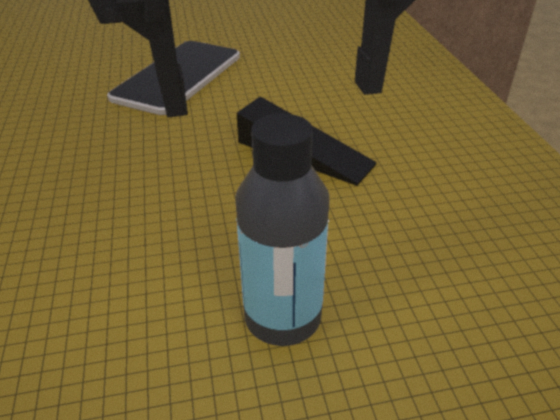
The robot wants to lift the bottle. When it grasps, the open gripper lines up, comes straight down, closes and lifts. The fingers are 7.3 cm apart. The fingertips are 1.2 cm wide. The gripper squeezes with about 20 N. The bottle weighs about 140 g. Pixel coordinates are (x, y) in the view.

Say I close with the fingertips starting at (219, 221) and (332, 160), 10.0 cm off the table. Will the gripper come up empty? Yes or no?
No
